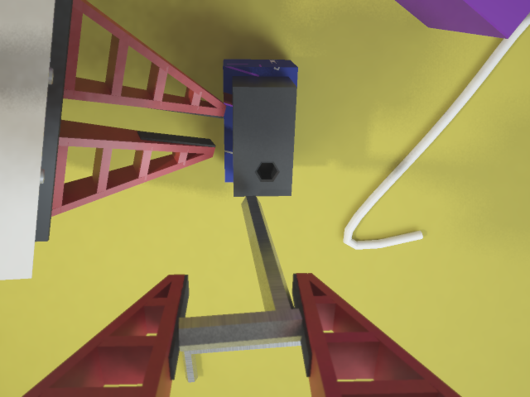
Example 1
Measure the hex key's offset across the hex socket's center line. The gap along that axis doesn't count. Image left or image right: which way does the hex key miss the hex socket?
Image left
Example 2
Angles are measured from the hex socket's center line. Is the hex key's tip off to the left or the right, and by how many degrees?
The left, 4°
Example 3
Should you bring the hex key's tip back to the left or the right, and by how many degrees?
The right, 4°
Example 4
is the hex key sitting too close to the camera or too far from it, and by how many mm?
too far from the camera, 9.8 mm
